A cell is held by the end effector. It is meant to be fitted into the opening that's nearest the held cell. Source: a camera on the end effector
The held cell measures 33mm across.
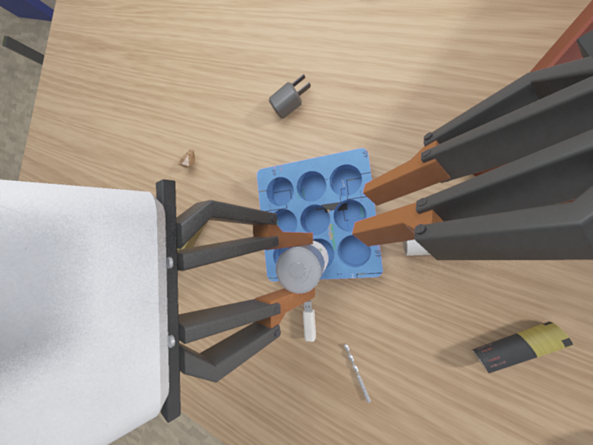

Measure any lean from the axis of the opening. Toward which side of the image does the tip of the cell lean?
Left
